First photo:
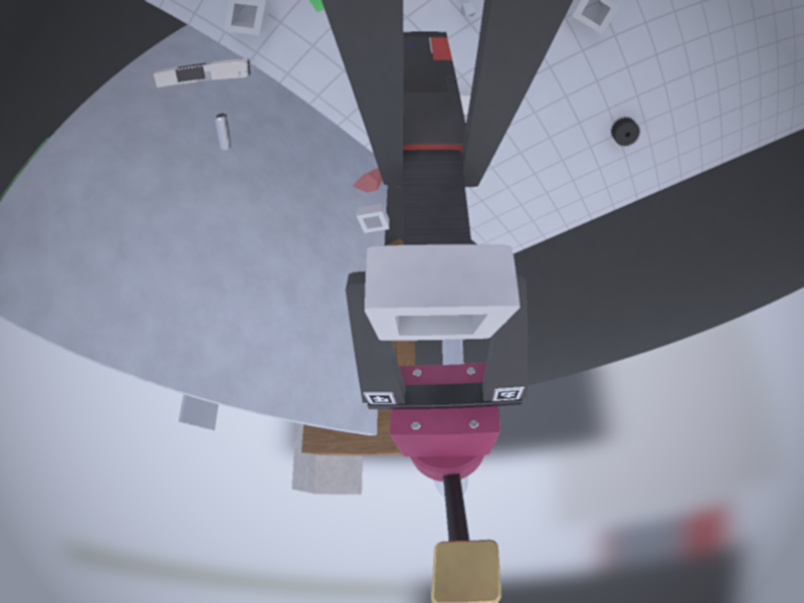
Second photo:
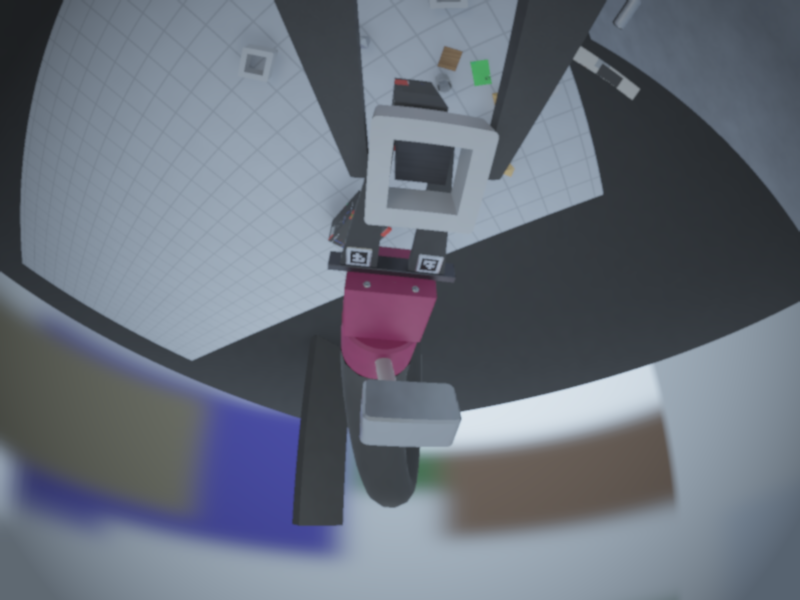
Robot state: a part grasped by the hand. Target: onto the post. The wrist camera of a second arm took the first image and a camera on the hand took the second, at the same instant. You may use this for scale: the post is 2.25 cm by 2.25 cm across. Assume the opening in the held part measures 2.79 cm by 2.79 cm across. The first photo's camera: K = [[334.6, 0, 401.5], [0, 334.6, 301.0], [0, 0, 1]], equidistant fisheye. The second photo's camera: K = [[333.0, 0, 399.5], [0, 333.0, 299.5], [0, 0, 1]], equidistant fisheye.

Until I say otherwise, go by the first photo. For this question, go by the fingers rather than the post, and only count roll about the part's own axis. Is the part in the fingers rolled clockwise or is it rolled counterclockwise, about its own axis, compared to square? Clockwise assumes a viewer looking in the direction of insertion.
clockwise

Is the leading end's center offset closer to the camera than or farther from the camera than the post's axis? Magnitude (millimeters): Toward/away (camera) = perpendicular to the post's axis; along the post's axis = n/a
0.4 mm farther
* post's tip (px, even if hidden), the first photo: (436, 266)
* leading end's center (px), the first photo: (436, 273)
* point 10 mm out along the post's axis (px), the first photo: (437, 293)
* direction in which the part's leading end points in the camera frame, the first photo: [0.00, -0.95, 0.31]
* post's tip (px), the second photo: (423, 159)
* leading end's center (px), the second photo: (424, 160)
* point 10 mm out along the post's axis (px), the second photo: (425, 168)
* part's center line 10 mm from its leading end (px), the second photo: (426, 169)
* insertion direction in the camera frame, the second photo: [-0.01, -0.71, 0.70]
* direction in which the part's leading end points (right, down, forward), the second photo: [-0.01, -0.71, 0.70]
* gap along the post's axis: 2.5 mm
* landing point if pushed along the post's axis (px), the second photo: (423, 158)
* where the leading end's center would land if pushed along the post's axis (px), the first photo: (436, 266)

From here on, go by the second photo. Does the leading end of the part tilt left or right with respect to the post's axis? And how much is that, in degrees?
0 degrees
